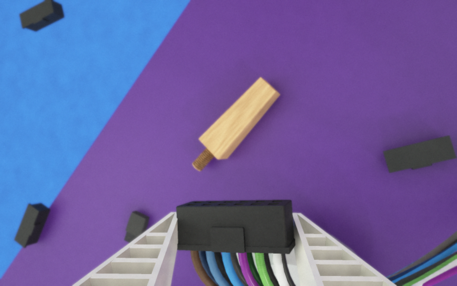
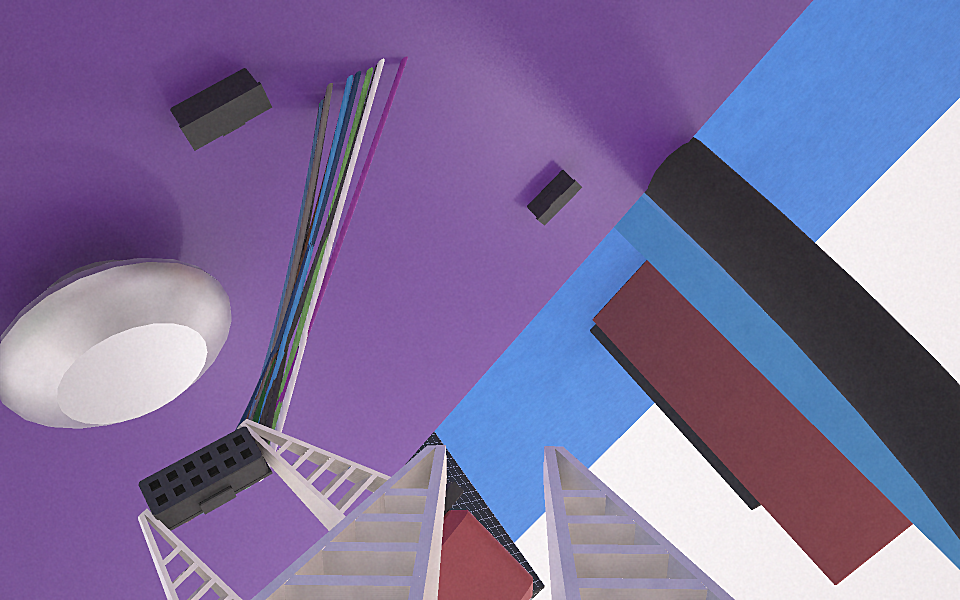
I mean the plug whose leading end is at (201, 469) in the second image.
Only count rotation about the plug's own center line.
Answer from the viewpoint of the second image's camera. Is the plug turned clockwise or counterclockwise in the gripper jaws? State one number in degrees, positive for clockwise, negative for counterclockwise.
19
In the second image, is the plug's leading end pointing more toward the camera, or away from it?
Toward
